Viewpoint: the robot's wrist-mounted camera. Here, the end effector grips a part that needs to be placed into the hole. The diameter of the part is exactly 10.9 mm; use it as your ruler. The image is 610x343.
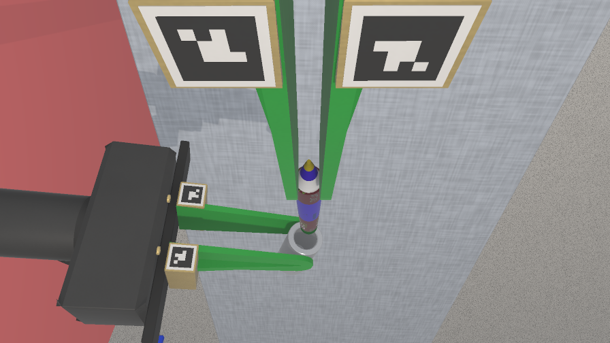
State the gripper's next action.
Tilt the part's tail end 13° to the right and 16° toward the top of the picture, pivoting on its leading end. Shift the part 4.4 mm toward the bottom of the picture. Then guide it straight in.
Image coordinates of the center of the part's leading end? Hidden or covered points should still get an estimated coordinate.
[308, 226]
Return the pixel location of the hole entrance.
[305, 237]
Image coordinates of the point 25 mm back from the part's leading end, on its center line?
[308, 220]
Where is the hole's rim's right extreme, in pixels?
[317, 238]
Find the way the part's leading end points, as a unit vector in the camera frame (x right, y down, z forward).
[0.01, 0.27, 0.96]
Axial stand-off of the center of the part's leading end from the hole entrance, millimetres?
8.7 mm
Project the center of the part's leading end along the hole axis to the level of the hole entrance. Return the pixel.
[305, 231]
